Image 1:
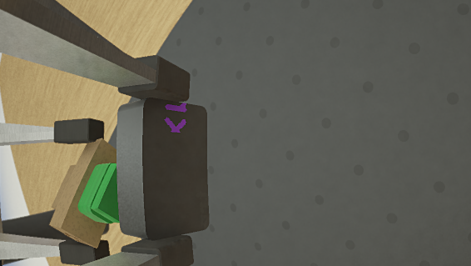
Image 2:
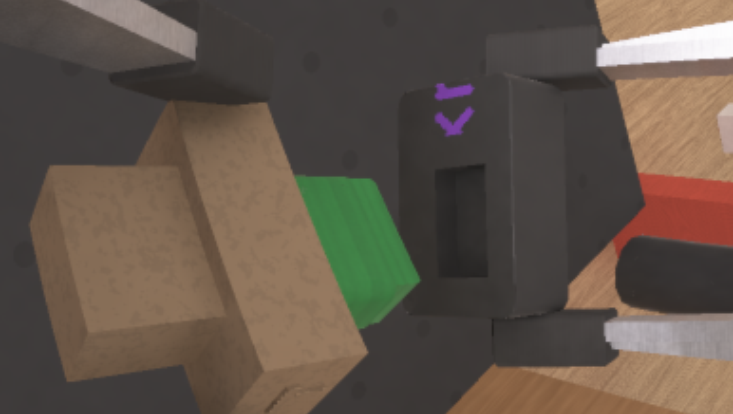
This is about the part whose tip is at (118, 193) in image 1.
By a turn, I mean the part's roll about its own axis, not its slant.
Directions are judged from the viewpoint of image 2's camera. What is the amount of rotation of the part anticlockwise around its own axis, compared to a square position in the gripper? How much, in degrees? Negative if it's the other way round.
32
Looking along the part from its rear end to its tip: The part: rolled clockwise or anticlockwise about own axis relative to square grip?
anticlockwise
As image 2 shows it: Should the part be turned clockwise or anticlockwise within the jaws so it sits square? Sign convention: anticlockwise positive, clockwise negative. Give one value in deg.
-32
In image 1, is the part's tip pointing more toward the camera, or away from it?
toward
